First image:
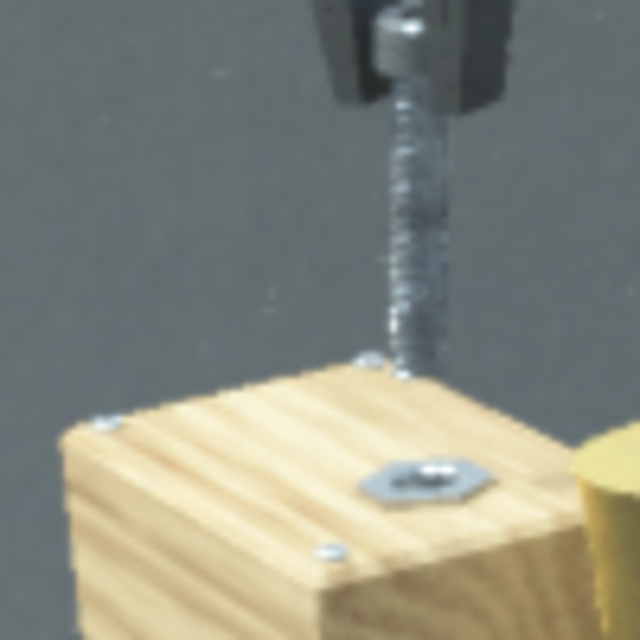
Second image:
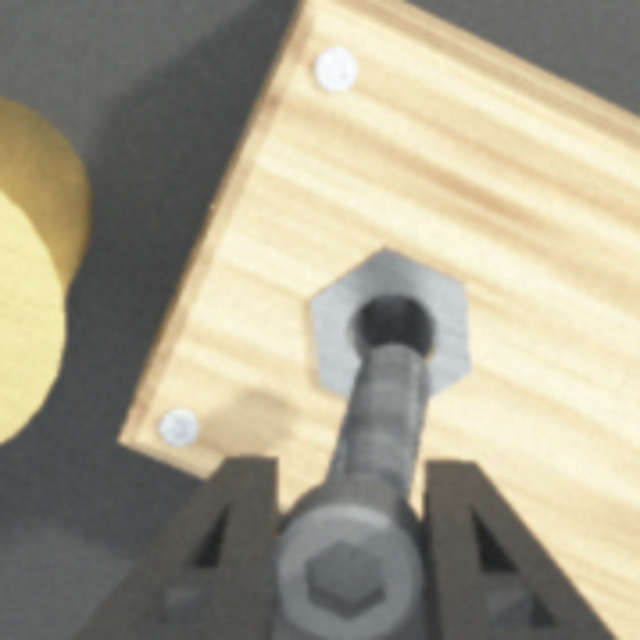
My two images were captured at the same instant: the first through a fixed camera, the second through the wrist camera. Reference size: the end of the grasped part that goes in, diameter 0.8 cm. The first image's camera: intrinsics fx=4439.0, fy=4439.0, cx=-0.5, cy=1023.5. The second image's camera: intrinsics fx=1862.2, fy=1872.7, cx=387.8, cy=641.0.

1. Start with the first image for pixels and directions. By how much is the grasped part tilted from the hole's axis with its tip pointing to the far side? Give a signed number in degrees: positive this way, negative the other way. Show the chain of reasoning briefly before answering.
If it were straight, the grasped part would be seen about 73° from end-on
It's seen about 70° from end-on
Its back end leans 73 - 70 = 3° to the near side, so its tip points to the far side
So: 3

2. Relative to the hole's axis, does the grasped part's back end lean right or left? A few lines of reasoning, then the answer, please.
Tip at (418, 373)
30 mm back along its center line: (420, 159)
If it were straight, that would be at (403, 157)
The difference has a component of 17.4 px right
At about 7.51 px/mm, that's 17.4 / 7.51 = 2.3 mm
Its back end leans asin(2.3 / 30) = 4° that way, so its tip points left
So: right
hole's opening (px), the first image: (425, 478)
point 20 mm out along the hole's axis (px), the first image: (415, 338)
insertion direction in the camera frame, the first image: [0.11, 0.90, 0.42]
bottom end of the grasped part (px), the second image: (394, 380)
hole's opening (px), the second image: (392, 336)
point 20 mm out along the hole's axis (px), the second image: (395, 394)
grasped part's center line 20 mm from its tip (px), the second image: (377, 448)
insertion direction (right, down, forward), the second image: [-0.01, -0.44, 0.90]
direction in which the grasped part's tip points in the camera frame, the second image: [0.08, -0.44, 0.89]
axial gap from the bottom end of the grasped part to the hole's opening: 15.1 mm
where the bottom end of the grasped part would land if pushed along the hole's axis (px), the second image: (392, 336)
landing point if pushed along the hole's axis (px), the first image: (426, 478)
